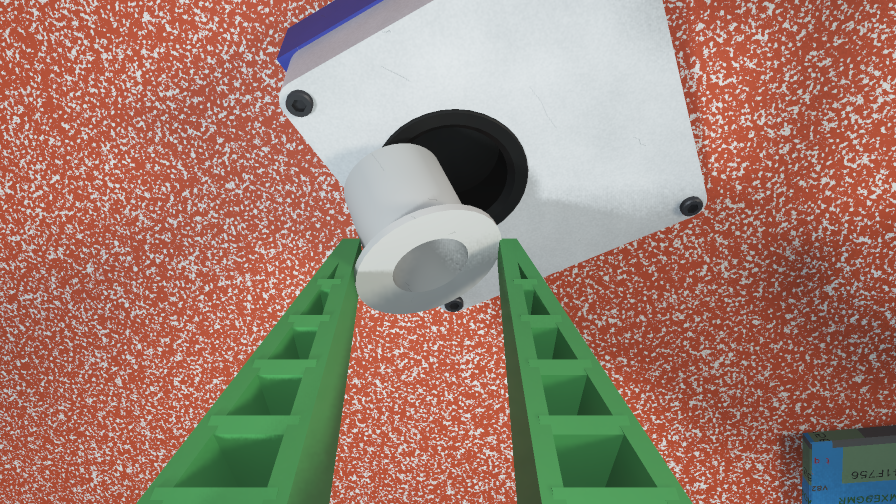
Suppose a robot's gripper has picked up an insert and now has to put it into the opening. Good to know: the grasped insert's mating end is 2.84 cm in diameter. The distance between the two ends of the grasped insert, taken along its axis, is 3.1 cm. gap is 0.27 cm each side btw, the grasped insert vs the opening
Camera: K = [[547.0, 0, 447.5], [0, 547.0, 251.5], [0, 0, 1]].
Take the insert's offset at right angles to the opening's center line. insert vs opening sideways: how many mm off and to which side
16.7 mm, left
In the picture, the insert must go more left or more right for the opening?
More right
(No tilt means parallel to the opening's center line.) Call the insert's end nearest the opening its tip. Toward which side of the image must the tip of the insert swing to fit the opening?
Right
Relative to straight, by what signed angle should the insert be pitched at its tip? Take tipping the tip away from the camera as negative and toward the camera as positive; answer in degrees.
-10°
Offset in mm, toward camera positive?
4.2 mm
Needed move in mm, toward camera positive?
-4.2 mm
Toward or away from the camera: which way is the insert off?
Toward the camera
